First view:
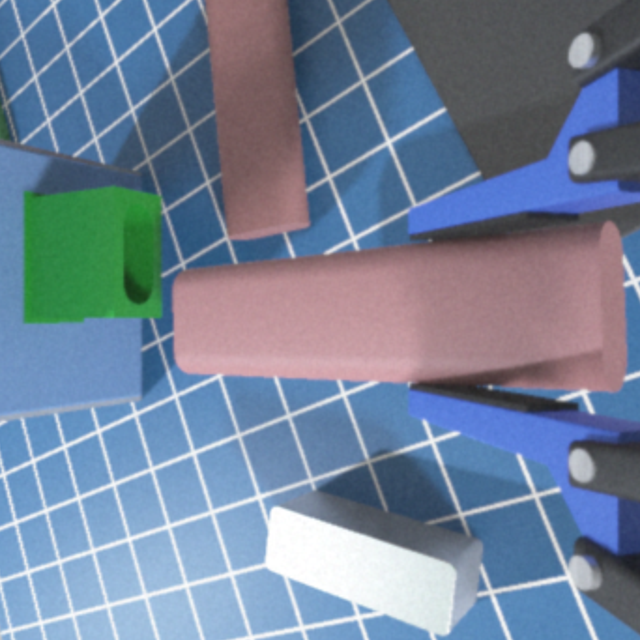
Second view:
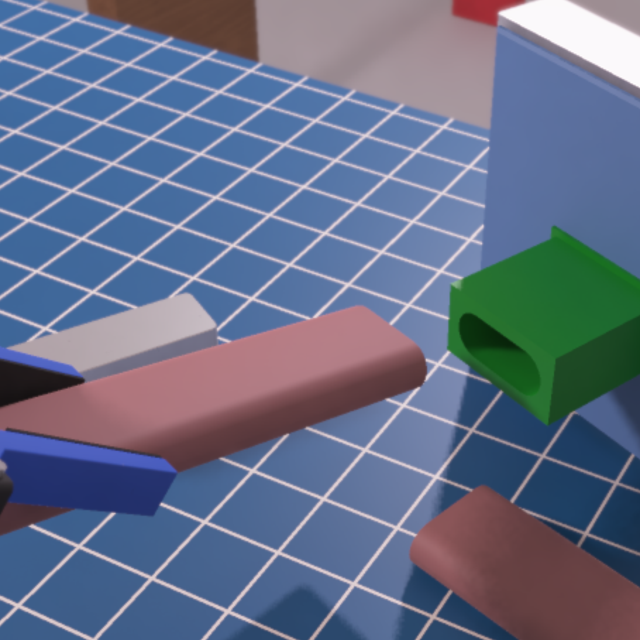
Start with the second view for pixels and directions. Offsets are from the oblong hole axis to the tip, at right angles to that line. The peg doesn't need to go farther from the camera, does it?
No, it doesn't.
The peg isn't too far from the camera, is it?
Yes, it is.
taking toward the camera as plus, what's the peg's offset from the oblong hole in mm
-14.7 mm
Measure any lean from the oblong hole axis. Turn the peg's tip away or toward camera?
toward
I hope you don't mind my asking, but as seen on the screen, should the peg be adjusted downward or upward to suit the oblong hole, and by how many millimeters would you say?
Downward, 13.9 mm
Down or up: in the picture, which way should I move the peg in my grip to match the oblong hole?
down
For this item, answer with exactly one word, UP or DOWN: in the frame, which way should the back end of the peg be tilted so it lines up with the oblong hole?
DOWN
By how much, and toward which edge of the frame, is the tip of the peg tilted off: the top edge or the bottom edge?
5.6° toward the bottom edge
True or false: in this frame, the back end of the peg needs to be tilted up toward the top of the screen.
False
